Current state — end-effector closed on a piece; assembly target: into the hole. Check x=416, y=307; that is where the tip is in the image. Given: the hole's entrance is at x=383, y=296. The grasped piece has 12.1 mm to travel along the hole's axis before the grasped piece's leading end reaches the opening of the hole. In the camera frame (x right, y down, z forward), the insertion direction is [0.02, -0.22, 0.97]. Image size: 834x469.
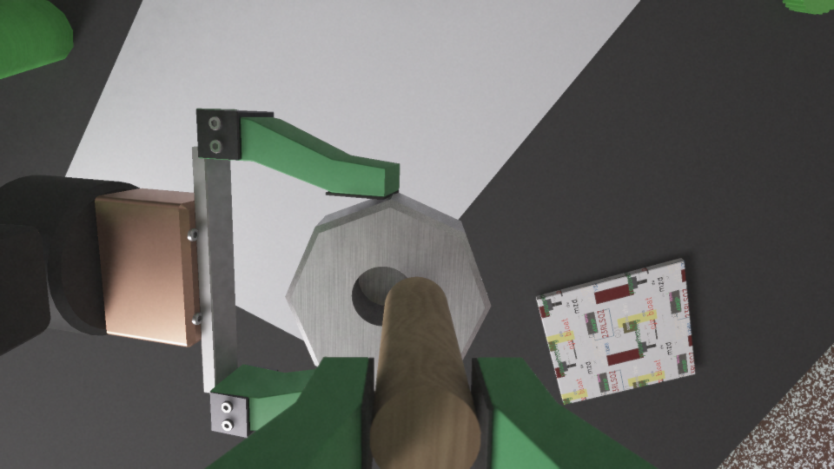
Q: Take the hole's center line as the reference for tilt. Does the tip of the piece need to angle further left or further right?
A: Further right

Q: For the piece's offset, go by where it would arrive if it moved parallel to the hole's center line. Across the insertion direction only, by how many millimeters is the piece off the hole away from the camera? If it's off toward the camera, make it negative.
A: -2.2 mm

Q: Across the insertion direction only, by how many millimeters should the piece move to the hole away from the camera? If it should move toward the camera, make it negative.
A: +2.2 mm

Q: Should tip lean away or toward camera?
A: toward

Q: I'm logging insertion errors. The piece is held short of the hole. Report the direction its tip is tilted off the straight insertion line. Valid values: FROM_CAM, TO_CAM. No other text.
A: FROM_CAM

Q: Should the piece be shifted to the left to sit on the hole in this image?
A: Yes

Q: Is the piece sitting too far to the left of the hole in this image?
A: No
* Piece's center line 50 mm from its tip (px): x=420, y=374
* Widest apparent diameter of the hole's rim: 63 px
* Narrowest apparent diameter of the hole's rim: 59 px
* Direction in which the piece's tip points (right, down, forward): [-0.01, -0.18, 0.98]
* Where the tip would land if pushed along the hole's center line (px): x=416, y=295
